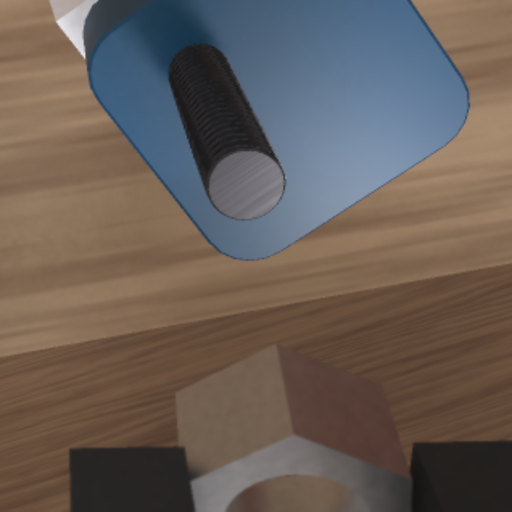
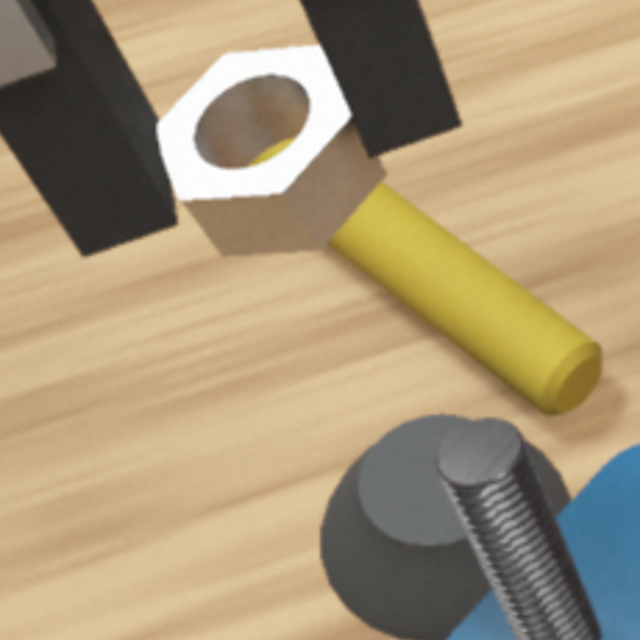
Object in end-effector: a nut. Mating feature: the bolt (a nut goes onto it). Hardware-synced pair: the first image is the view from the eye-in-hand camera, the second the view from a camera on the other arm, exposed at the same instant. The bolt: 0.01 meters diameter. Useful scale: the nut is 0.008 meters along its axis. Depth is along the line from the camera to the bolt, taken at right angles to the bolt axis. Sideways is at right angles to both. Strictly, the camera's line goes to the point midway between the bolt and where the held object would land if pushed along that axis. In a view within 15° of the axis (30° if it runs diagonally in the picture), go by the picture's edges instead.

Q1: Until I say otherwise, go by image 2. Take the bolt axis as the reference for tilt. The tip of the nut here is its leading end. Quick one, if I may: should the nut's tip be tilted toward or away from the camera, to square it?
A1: Toward
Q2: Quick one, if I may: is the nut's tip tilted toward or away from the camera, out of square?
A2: Away
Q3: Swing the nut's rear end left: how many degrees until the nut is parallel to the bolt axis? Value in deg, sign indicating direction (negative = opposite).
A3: -5
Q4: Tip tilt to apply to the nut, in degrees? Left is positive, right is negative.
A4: +5°
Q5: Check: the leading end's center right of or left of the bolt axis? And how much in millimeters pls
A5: left, 6 mm
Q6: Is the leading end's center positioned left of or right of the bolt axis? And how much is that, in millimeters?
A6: left, 6 mm
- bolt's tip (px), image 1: (246, 185)
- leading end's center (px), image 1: (279, 428)
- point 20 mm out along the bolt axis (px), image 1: (286, 281)
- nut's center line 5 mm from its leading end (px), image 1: (289, 484)
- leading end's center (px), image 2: (292, 183)
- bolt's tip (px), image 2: (478, 450)
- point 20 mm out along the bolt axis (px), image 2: (421, 320)
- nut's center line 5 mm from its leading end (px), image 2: (269, 147)
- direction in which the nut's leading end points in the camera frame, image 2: [0.22, 0.54, 0.81]
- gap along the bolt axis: 40 mm
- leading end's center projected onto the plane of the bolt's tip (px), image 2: (428, 468)
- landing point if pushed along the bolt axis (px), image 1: (200, 186)
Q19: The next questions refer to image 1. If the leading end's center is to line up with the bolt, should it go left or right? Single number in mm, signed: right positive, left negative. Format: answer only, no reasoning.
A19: 5
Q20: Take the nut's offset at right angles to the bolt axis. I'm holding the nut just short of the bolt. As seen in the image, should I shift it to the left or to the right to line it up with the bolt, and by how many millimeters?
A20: To the right, 5 mm
